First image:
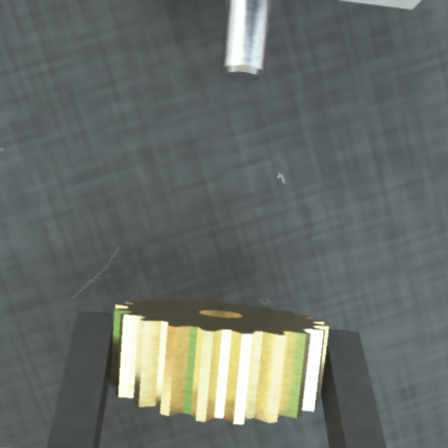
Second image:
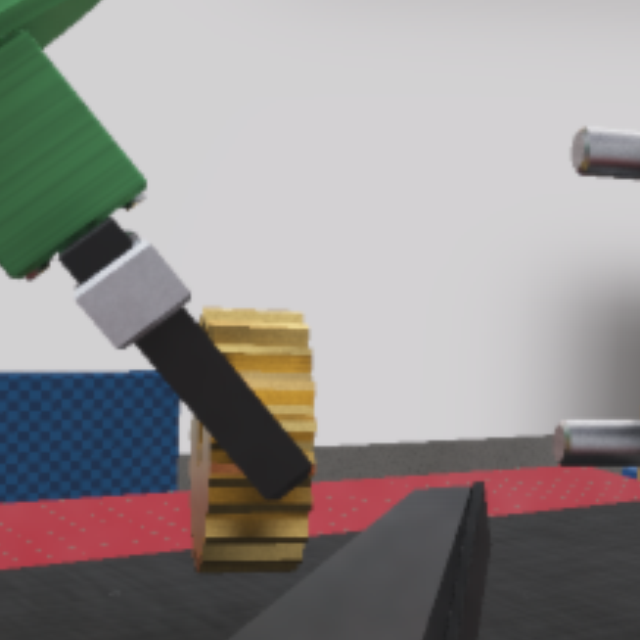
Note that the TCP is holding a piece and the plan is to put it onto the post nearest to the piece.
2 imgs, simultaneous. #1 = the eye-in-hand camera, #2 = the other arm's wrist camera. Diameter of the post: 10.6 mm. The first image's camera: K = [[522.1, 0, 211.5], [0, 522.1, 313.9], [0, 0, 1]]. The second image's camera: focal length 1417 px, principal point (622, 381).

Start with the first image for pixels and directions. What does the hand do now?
It's lined up and straight, so slide it straight on.
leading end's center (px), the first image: (221, 313)
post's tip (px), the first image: (241, 77)
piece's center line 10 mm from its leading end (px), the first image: (217, 352)
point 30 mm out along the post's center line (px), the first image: (230, 204)
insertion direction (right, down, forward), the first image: [0.08, -0.99, -0.14]
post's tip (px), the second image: (558, 443)
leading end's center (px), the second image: (295, 440)
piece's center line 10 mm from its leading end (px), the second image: (246, 440)
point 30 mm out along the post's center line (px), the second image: (425, 441)
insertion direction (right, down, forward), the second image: [0.93, 0.03, 0.36]
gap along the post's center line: 57.4 mm
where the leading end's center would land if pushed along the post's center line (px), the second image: (558, 443)
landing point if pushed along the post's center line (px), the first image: (242, 77)
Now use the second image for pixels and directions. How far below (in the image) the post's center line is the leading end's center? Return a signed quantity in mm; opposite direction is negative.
0.0
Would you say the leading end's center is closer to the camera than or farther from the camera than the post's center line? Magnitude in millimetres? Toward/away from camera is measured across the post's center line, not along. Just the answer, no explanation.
0.1 mm closer
